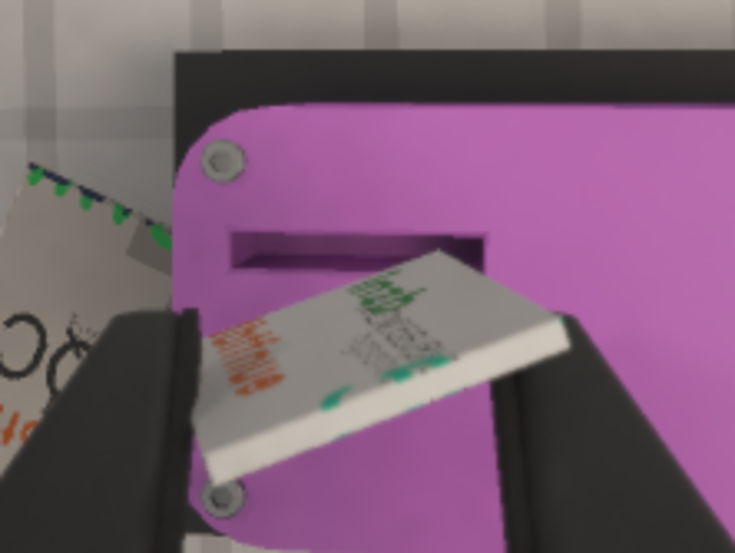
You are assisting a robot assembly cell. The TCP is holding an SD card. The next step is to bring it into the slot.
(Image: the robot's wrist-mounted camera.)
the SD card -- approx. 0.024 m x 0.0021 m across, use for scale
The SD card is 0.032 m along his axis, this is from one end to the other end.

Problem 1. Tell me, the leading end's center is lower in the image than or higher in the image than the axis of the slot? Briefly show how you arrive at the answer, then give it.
Leading end at (310, 310), slot at (354, 253)
Gap along the axis ≈ 23.7 mm
Pushed straight in, it lands at (354, 273)
Its miss has a component of 20.2 px down in the image
Scale that way ≈ 9.97 px/mm
Offset = 20.2 / 9.97 = 2.0 mm
So: Lower
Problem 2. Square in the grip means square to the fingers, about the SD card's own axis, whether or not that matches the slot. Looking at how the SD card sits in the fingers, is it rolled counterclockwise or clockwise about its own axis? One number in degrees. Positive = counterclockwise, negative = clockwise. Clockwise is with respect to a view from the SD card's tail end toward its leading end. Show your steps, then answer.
Across its leading end, its midline runs from (174, 361) to (441, 261)
Square in the fingers, that would run from (166, 315) to (449, 306)
So it's rolled about 19° counterclockwise
So: 19
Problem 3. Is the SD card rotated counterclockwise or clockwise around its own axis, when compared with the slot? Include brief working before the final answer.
Across its leading end, its midline runs from (174, 361) to (441, 261)
Matched to the slot, that would run from (166, 315) to (449, 306)
So it's rolled about 19° counterclockwise
So: Counterclockwise
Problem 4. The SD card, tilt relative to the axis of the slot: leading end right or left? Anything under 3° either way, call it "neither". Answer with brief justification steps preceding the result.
Leading end at (310, 310)
30 mm back along its center line: (384, 393)
If it were straight, that would be at (222, 385)
The difference has a component of 156.7 px right
At about 15.49 px/mm, that's 156.7 / 15.49 = 10.1 mm
Its tail end leans asin(10.1 / 30) = 20° that way, so its leading end points left
So: Left
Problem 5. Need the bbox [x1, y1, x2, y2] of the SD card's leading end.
[170, 250, 445, 373]
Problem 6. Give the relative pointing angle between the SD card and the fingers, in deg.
40°
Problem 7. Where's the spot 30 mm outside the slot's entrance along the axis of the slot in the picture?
(295, 298)
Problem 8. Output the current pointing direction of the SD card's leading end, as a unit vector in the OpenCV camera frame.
[-0.18, -0.04, 0.98]
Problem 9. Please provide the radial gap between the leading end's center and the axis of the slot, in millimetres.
2.0 mm
